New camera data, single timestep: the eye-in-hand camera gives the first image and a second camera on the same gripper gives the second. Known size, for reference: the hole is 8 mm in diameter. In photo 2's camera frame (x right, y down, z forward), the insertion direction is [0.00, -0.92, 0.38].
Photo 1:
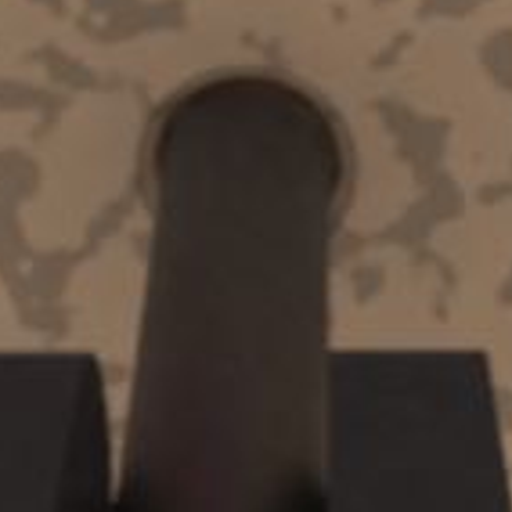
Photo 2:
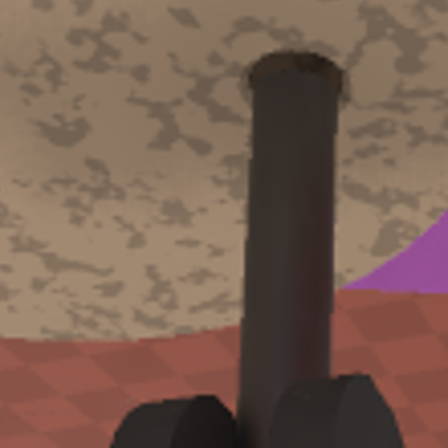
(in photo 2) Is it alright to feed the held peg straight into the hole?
Yes. It's lined up and straight, so guide it straight in.
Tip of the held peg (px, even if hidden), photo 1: (246, 171)
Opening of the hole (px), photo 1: (246, 170)
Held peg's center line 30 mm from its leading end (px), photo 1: (223, 499)
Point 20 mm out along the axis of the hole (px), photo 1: (232, 369)
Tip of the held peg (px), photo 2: (295, 90)
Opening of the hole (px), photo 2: (295, 88)
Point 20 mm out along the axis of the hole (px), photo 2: (288, 292)
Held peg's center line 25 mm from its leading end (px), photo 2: (286, 349)
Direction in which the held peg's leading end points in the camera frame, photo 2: [0.00, -0.92, 0.38]
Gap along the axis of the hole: 0.1 mm
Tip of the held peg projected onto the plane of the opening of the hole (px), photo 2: (295, 88)
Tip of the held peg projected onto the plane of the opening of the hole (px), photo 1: (246, 170)
